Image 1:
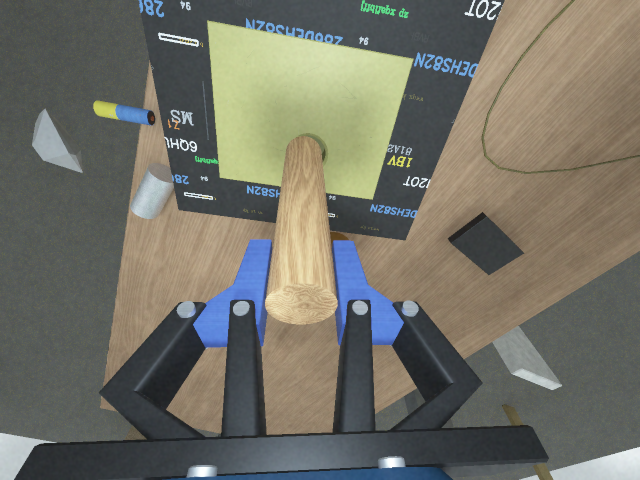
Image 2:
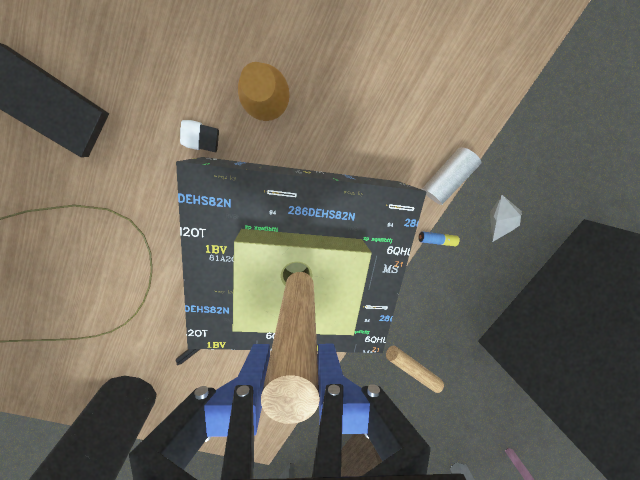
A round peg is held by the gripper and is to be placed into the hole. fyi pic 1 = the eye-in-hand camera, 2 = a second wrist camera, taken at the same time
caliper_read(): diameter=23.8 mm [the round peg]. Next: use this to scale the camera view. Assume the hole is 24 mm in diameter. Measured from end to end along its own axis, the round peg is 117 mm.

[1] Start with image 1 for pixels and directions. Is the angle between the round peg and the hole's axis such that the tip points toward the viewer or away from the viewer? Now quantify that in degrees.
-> Toward, 7°
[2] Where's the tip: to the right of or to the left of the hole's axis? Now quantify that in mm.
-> Left, 3.1 mm
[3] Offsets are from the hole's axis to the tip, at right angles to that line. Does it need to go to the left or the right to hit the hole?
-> right
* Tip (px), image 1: (303, 154)
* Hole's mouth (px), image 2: (296, 275)
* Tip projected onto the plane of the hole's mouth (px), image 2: (299, 278)
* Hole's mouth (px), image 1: (308, 154)
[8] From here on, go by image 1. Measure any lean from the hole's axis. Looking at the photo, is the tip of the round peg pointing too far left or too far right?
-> It's pointing too far left.
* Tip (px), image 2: (299, 285)
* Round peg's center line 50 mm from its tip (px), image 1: (303, 195)
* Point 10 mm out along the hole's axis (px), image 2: (296, 281)
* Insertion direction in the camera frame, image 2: [-0.10, -0.36, 0.93]
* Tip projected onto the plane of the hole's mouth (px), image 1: (304, 149)
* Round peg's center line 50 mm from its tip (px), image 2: (297, 315)
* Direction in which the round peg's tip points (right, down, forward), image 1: [-0.04, -0.67, 0.74]
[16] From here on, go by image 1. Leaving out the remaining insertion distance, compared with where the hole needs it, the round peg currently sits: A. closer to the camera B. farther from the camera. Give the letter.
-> A
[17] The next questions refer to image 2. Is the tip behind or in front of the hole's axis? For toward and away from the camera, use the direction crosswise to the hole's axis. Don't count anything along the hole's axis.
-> Behind
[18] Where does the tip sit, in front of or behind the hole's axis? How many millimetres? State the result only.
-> Behind, 3.1 mm
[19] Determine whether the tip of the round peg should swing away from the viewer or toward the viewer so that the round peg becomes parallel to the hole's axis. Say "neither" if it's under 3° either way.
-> Toward
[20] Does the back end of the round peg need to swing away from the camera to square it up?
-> Yes
